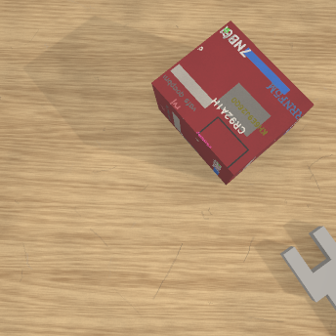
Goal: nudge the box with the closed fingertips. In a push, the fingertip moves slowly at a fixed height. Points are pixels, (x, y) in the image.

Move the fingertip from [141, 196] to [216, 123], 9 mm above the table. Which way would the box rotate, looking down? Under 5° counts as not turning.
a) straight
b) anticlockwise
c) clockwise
a
